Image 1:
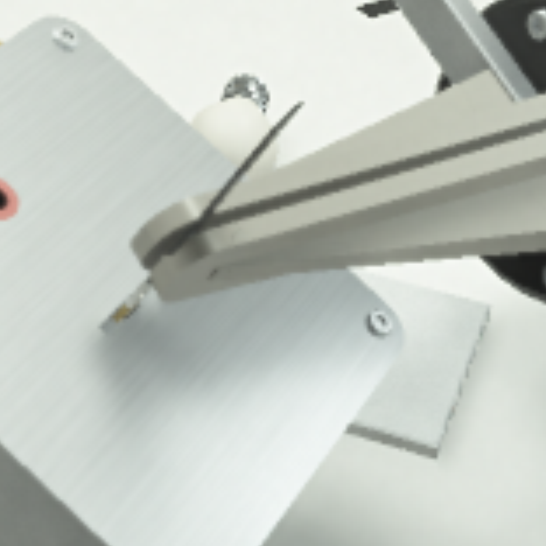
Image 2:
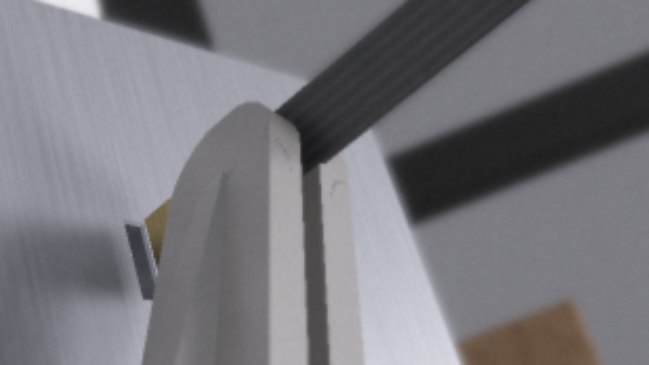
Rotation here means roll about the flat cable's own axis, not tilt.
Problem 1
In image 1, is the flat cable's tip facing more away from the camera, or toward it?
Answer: Away
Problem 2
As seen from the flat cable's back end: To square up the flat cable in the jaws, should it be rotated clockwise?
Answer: Yes
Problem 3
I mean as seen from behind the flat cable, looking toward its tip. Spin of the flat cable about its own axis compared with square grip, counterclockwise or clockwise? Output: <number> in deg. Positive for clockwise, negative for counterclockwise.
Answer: -23
